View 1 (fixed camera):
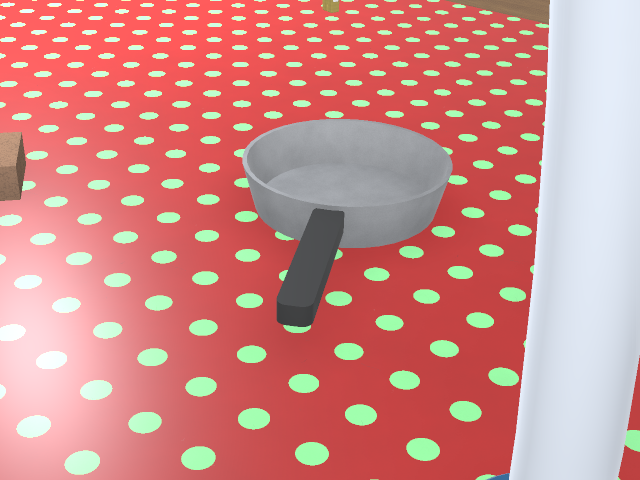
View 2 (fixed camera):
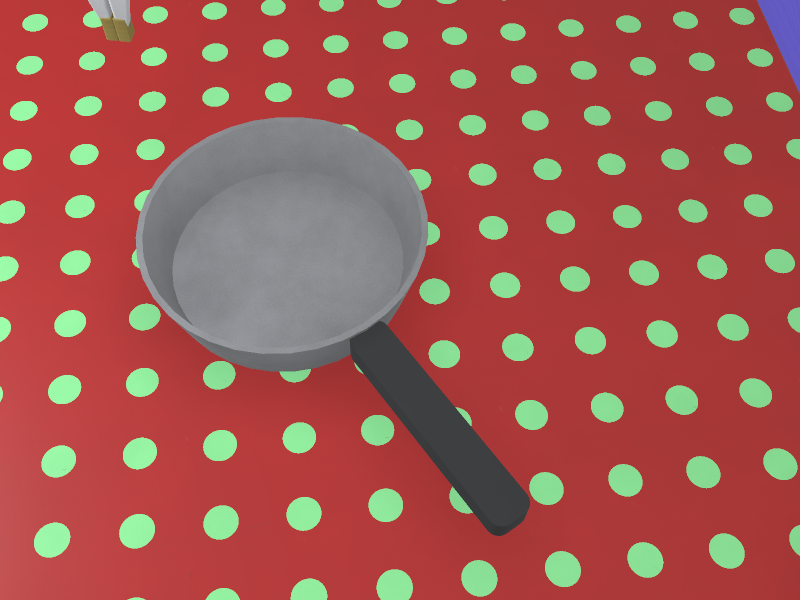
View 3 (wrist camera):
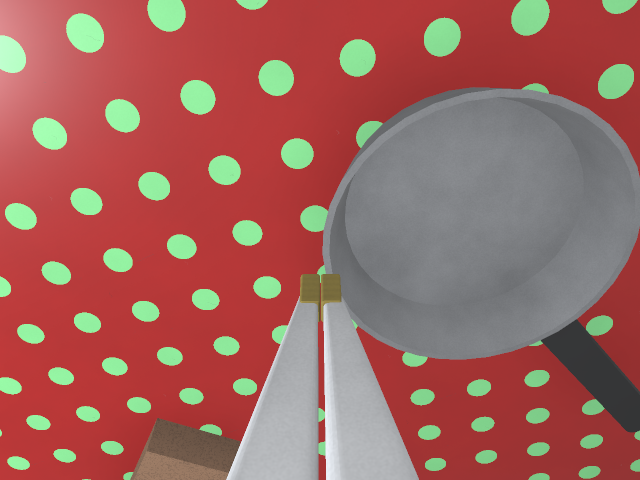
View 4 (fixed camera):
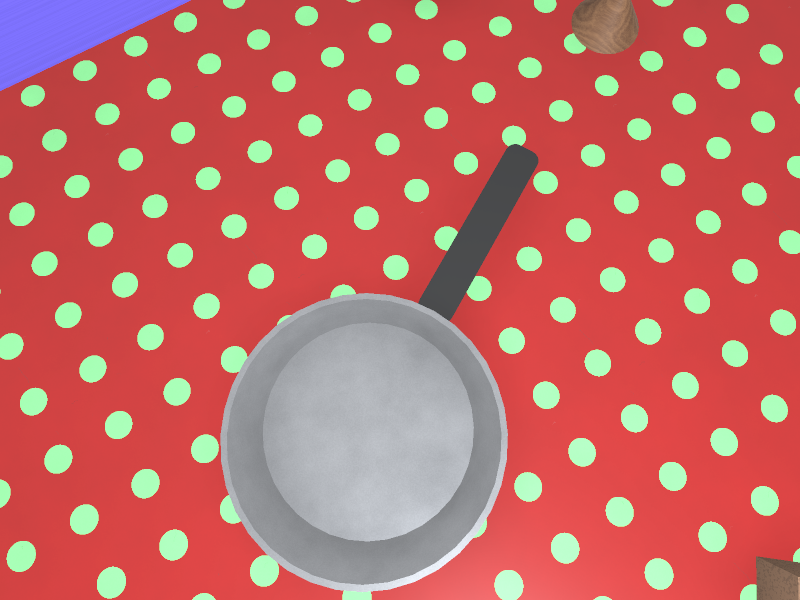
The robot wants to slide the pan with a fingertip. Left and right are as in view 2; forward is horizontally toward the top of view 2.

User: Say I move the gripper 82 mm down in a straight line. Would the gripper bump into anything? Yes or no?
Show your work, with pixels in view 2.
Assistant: Path of the gripper's tip: (121, 35) to (155, 146)
Height above the table: 125 mm to 43 mm
Nothing is in the way.
Answer: No
